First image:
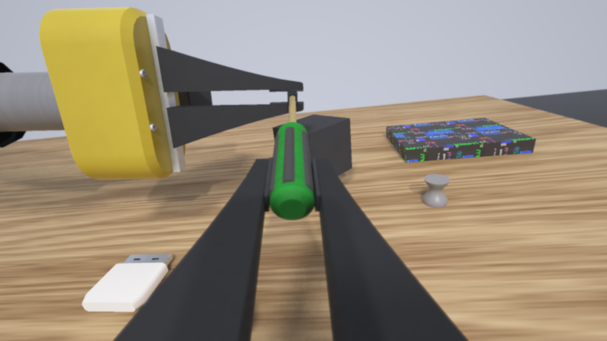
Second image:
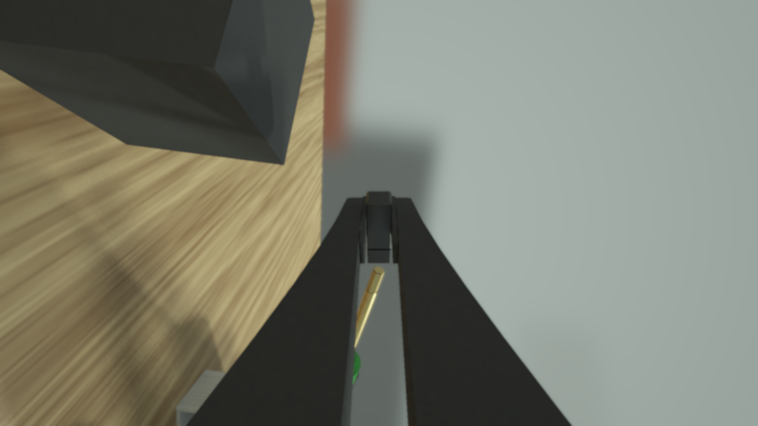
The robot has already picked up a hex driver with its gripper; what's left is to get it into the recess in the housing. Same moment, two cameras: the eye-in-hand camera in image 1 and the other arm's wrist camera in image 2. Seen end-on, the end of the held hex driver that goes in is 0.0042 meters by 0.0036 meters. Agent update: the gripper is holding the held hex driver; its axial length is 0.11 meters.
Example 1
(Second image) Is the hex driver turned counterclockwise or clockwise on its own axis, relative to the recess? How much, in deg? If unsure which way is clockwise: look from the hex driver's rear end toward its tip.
Hard to tell from this view: probably between 14 degrees clockwise and 14 degrees counterclockwise. A closer look or another angle would help.

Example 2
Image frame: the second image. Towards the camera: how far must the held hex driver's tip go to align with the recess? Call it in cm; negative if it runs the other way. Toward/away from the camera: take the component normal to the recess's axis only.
0.0

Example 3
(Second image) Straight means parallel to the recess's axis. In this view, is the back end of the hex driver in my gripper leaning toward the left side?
Yes

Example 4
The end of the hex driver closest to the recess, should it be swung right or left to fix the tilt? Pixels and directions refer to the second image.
It should be swung left.
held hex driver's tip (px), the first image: [292, 98]
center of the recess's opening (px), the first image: [292, 97]
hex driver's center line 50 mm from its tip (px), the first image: [292, 130]
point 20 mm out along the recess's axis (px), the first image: [292, 99]
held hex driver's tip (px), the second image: [379, 270]
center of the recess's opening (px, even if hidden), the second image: [379, 257]
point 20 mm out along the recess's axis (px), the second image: [379, 297]
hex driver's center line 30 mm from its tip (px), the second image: [358, 323]
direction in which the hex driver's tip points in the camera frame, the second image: [0.26, -0.79, -0.55]
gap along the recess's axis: 0.6 cm
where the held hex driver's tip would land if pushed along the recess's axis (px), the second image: [379, 257]
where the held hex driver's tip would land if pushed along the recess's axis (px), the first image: [292, 97]

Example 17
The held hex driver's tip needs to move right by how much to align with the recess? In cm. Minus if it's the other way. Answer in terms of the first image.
0.0
